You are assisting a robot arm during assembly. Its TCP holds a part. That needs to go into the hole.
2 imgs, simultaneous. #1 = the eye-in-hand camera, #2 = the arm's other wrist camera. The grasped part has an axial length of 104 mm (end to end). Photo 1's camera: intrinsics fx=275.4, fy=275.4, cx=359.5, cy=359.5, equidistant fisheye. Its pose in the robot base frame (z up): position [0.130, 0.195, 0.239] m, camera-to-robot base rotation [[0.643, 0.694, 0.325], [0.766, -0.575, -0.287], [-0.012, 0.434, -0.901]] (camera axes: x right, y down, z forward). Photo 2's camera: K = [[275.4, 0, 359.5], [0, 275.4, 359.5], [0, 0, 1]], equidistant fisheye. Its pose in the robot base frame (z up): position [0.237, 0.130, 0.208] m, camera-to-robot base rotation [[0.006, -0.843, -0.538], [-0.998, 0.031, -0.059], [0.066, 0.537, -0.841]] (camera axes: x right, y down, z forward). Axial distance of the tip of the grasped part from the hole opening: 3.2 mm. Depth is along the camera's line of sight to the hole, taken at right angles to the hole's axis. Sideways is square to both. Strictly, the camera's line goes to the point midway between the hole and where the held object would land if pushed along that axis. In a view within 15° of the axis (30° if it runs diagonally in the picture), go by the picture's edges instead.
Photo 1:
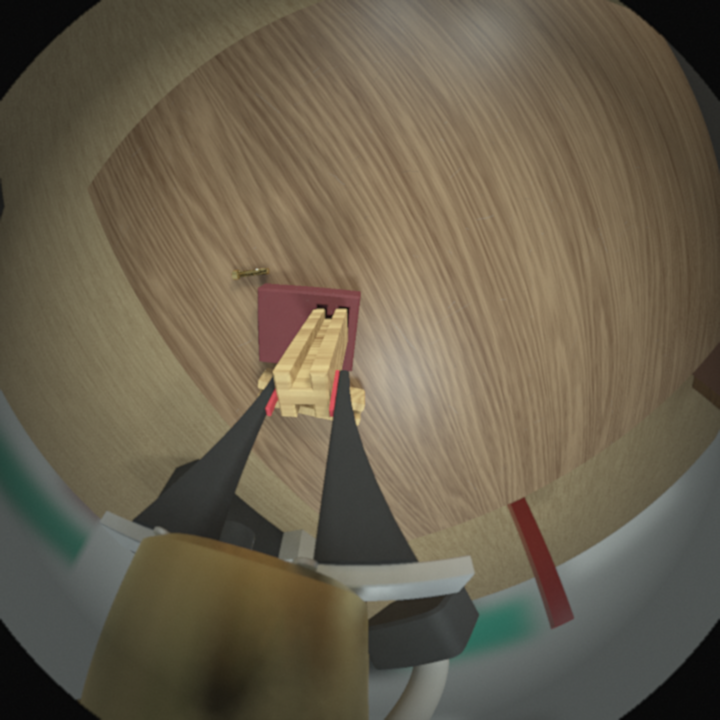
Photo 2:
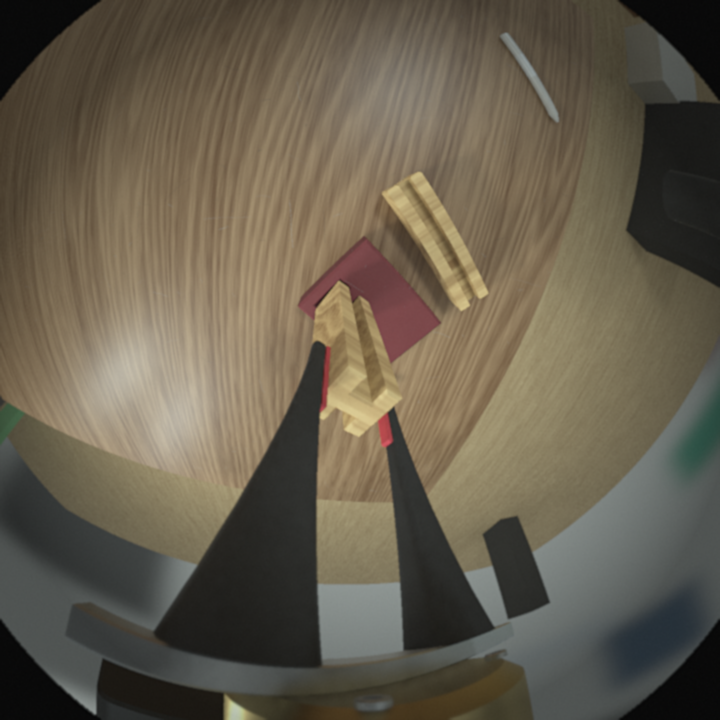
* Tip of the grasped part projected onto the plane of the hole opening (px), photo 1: [331, 323]
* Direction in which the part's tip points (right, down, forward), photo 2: [-0.10, -0.54, 0.84]
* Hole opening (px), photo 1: [331, 321]
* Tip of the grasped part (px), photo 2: [342, 305]
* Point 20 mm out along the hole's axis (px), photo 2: [340, 316]
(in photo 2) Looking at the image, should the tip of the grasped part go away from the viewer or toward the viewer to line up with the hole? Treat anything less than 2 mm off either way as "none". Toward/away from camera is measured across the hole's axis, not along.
none
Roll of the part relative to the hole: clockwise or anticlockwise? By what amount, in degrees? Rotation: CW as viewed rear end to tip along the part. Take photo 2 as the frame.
7° anticlockwise
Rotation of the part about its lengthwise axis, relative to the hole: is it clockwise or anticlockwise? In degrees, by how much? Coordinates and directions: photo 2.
7° anticlockwise
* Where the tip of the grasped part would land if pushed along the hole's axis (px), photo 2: [342, 303]
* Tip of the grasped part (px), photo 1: [331, 324]
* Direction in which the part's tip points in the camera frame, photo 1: [0.04, -0.45, 0.89]
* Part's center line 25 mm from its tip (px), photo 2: [343, 319]
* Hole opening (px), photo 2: [340, 305]
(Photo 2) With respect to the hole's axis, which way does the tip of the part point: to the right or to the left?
Left
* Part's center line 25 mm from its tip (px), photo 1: [326, 335]
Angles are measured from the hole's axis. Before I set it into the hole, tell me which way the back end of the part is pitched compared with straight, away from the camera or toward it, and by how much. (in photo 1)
Away from the camera by 2°
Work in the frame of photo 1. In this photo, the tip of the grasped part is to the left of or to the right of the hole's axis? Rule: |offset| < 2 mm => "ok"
ok
